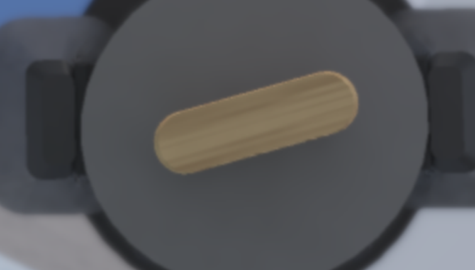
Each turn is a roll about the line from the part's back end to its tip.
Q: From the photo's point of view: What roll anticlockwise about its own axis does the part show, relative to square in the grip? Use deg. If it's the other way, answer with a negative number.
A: +15

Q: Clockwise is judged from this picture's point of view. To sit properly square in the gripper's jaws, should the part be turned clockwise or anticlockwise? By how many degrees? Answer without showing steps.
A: clockwise, 15 degrees

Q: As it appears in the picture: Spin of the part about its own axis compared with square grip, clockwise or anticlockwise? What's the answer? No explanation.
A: anticlockwise

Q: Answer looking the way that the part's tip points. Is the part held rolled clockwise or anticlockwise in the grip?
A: clockwise
